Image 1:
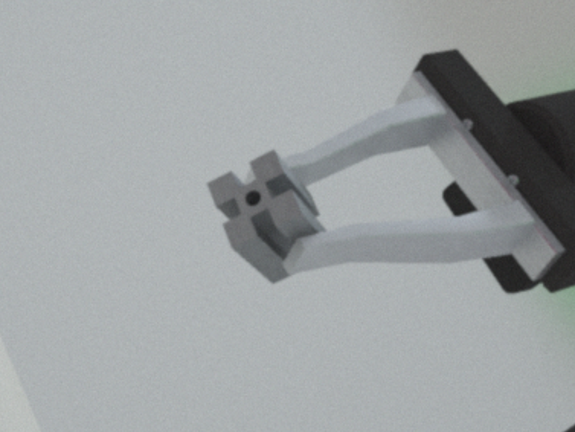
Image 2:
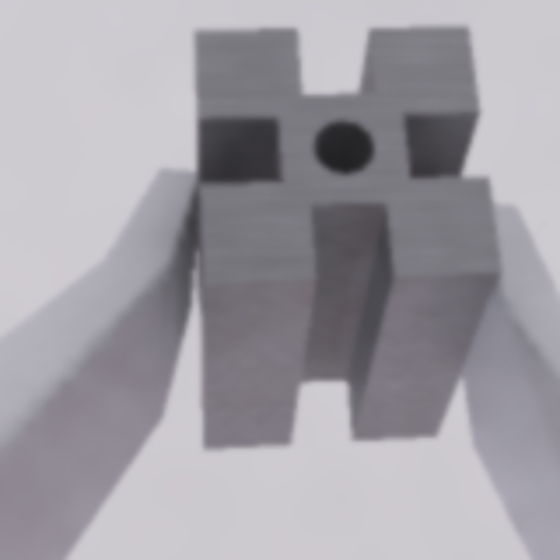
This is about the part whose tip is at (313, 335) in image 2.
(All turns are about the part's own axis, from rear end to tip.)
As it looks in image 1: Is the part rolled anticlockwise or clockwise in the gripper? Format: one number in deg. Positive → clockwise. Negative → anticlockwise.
8.9
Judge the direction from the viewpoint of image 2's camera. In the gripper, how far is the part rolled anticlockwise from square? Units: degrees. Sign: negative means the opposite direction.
8.9
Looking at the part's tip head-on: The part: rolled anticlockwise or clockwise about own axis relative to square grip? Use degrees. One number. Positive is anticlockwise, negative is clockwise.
-8.9
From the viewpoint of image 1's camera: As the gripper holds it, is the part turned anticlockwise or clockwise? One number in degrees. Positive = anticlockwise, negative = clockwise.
-8.9
